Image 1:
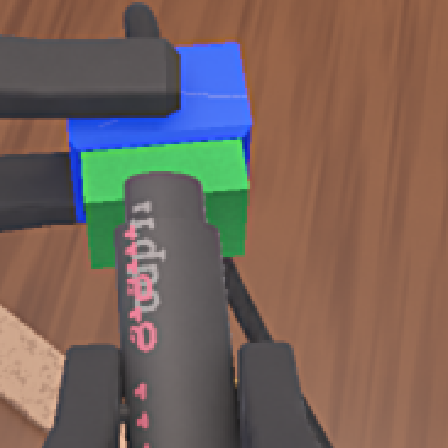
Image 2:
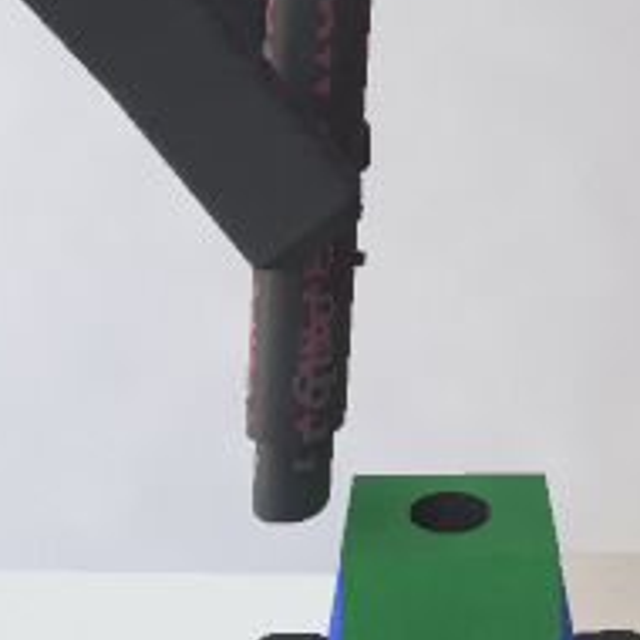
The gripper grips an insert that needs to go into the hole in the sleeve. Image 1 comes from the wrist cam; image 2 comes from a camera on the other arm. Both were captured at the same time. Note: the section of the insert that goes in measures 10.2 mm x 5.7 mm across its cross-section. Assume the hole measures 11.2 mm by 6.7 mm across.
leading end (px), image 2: (291, 505)
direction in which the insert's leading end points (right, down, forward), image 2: [-0.07, 0.98, 0.18]
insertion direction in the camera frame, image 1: [-0.11, -0.76, 0.65]
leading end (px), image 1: (162, 182)
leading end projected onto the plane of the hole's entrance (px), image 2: (291, 515)
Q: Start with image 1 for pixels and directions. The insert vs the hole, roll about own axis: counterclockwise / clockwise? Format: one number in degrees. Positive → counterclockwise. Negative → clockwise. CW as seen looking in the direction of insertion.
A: -14
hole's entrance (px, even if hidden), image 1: (167, 230)
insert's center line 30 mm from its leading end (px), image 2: (312, 138)
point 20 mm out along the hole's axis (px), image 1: (183, 369)
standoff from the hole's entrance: 1 mm
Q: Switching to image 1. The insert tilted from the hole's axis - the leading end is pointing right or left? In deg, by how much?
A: right, 1°
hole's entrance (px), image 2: (449, 511)
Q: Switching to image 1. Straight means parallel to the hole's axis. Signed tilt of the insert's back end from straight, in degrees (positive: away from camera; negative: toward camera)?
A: +4°
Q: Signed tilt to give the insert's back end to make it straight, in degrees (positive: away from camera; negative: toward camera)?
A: -4°
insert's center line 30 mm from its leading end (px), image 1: (182, 417)
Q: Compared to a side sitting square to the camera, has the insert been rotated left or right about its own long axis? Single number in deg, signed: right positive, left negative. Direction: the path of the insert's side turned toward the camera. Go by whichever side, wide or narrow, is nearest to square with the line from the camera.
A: +16
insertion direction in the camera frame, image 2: [0.01, 0.99, 0.16]
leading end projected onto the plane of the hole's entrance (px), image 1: (162, 176)
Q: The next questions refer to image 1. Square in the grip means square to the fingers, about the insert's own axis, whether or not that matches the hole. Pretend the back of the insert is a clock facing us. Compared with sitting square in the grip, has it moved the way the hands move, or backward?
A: It has moved the way the hands move, 14°.
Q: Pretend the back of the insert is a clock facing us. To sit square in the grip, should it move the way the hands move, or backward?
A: It should move backward, 14°.
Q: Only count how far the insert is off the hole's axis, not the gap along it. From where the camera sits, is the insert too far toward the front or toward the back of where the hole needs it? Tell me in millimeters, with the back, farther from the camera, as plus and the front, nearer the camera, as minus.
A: -13 mm
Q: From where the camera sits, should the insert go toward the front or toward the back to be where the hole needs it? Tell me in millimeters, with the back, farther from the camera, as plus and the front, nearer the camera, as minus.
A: +13 mm
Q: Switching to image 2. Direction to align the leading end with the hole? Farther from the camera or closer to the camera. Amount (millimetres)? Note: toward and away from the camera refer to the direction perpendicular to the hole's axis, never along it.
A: 0 mm
